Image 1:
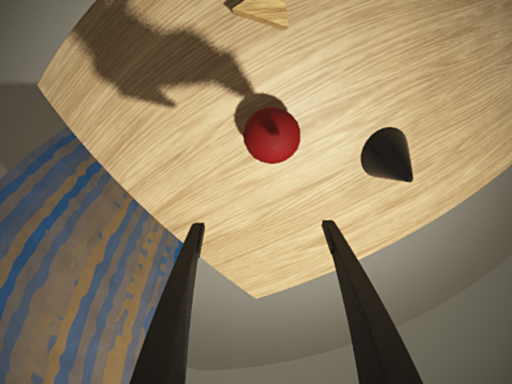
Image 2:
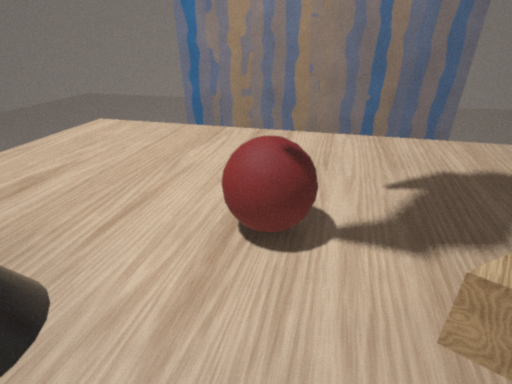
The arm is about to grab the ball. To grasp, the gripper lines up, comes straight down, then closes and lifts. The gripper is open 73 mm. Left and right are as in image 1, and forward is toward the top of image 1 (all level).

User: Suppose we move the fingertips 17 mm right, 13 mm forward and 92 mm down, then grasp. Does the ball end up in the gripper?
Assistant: No

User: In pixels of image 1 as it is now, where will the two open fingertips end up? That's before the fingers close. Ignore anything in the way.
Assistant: [237, 143] and [315, 143]

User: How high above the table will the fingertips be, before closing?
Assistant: 53 mm
